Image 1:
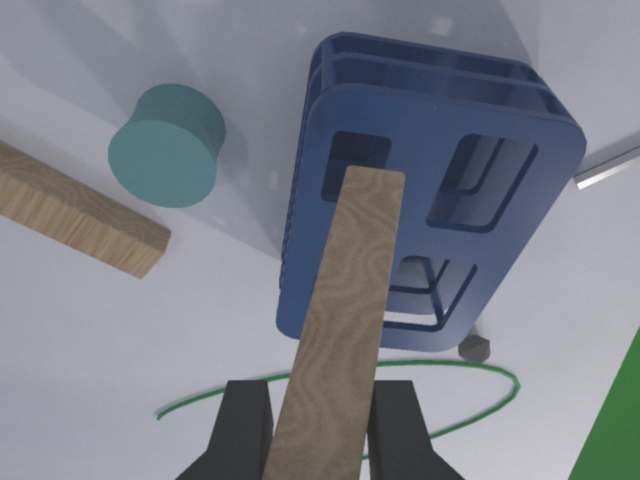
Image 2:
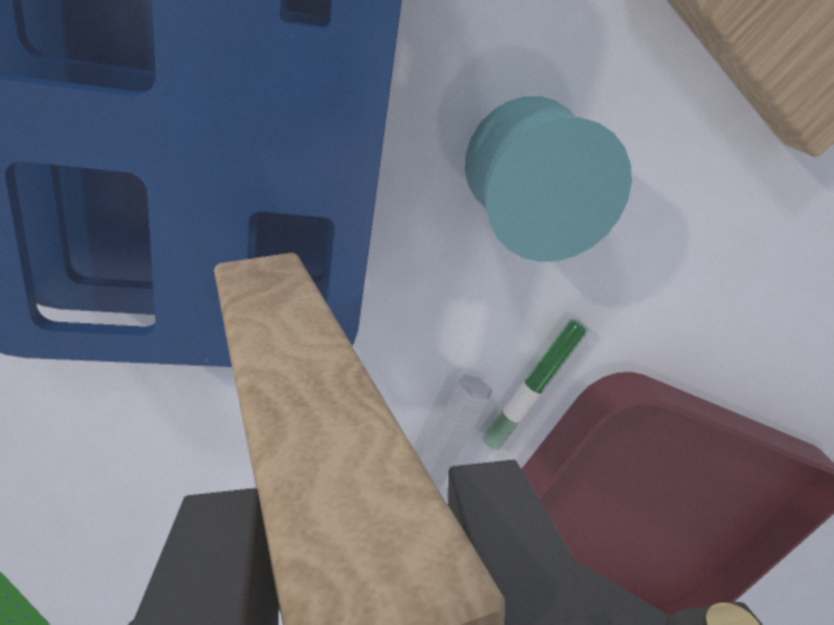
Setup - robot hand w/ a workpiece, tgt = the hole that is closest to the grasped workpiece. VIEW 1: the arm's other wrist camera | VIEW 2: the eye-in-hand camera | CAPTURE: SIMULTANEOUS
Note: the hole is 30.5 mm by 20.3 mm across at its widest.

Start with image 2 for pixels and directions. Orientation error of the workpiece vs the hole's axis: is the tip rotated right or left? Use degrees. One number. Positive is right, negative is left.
-11
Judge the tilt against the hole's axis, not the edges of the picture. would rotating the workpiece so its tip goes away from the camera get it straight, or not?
no
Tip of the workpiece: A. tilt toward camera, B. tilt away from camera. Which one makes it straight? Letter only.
A
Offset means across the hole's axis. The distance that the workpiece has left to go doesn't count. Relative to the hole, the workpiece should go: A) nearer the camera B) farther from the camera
A
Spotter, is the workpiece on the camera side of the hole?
No
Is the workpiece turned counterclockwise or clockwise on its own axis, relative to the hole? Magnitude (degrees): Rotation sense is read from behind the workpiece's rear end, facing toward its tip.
counterclockwise, 9°
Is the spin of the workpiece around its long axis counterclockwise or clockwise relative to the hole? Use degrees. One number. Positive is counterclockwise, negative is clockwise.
9
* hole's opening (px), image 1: [354, 171]
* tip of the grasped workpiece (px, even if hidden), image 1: [373, 199]
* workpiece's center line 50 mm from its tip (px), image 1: [345, 334]
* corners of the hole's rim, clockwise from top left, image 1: [334, 129], [393, 138], [372, 207], [319, 200]
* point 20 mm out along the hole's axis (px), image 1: [357, 207]
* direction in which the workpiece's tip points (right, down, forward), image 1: [0.22, -0.75, 0.63]
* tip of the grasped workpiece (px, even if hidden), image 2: [265, 315]
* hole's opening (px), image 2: [289, 271]
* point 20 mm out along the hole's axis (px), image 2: [286, 312]
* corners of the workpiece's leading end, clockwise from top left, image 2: [218, 266], [293, 255], [306, 359], [237, 373]
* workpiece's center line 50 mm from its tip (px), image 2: [310, 443]
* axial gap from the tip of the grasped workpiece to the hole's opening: 18 mm
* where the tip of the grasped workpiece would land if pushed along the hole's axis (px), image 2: [270, 278]
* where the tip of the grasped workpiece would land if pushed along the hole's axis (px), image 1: [368, 167]
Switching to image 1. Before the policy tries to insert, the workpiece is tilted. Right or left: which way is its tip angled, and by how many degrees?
Right, 13 degrees
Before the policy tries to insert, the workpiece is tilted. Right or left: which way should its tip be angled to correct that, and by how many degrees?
Left, 13 degrees
